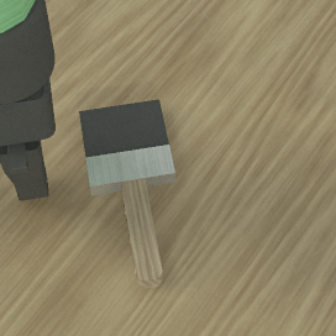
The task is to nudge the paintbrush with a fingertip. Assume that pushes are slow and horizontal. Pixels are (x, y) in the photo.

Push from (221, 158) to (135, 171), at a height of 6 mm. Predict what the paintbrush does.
It slides along with almost no turn.
